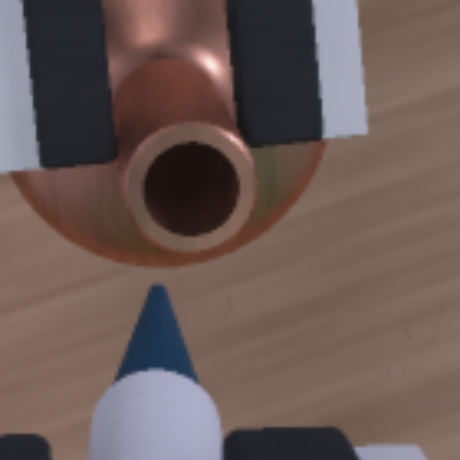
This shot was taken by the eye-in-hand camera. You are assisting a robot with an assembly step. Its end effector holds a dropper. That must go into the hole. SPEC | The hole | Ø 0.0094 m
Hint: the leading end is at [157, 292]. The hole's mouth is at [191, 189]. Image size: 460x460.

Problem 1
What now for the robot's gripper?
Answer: Tilt the dropper's rear end 3° to the right, pivoting on its leading end. Shift the dropper 4 mm to the right and 8 mm toward the top of the picture. Then slide it straight in.
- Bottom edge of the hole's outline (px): [190, 236]
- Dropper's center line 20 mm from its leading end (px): [156, 356]
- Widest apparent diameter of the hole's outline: 97 px
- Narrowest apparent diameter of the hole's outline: 94 px
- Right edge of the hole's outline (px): [239, 189]
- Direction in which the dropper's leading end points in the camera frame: [0.06, -0.25, 0.97]
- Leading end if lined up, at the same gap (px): [198, 210]
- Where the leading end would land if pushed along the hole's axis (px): [152, 267]
